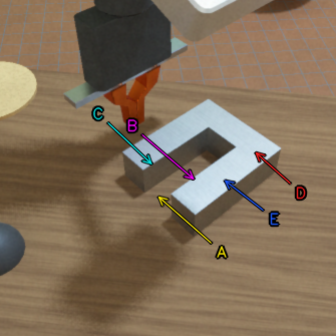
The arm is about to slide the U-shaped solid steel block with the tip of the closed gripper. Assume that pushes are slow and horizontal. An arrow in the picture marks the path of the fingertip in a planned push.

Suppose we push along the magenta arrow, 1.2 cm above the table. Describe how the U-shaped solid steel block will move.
It slides, and turns counterclockwise by about 25° (seen from above).
